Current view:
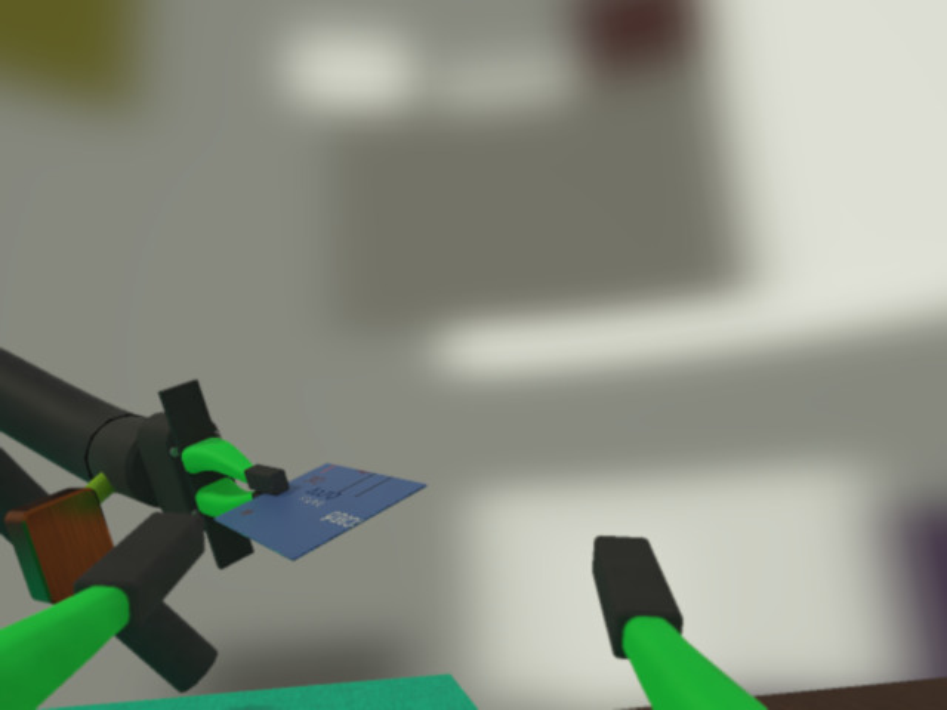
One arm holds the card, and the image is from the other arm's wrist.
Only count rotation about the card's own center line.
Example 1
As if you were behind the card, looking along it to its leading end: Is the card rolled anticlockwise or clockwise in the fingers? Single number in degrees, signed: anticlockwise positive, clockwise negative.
-2
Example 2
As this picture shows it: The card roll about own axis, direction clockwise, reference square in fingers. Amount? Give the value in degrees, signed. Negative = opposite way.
-2
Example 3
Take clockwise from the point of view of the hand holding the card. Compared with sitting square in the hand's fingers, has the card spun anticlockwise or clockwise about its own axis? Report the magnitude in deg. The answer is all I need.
clockwise, 2 degrees
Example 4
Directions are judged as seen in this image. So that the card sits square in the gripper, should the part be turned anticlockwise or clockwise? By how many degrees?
clockwise, 2 degrees
